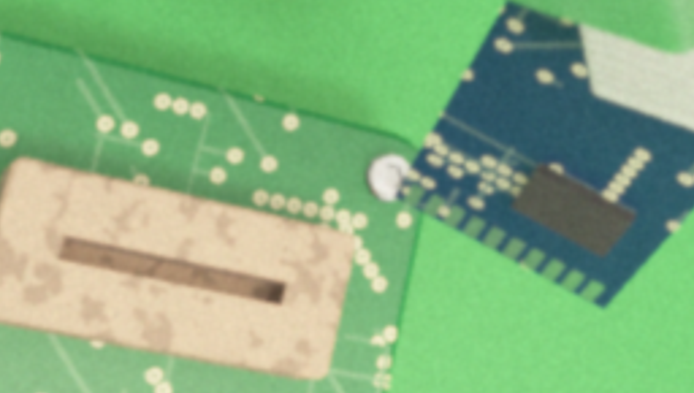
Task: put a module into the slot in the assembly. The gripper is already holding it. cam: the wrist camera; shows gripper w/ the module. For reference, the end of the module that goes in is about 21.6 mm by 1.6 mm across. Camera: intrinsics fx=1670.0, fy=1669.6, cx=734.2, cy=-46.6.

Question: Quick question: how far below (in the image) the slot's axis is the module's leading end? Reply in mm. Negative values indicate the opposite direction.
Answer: +5

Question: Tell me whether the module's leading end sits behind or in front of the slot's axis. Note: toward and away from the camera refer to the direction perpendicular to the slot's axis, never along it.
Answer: Behind

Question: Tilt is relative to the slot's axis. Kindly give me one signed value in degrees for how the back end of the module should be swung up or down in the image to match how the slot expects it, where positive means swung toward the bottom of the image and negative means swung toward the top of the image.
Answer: +20°

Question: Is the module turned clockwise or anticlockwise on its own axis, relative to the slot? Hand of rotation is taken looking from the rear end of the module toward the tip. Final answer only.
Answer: Clockwise

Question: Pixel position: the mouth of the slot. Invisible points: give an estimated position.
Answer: [175, 271]

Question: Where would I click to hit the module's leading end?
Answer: [502, 247]

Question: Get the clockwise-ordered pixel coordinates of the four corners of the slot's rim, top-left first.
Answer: [64, 234], [287, 281], [281, 306], [57, 259]

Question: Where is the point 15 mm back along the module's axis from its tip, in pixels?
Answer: [555, 174]

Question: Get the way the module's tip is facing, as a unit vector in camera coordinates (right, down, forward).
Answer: [-0.40, 0.54, 0.74]

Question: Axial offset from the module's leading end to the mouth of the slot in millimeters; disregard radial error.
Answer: Unclear when looking along the axis: about 31 to 50 mm. A look from the side would settle it.

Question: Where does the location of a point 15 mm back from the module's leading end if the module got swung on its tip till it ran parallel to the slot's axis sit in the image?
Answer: [574, 232]

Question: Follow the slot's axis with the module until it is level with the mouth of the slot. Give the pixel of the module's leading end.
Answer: [378, 273]
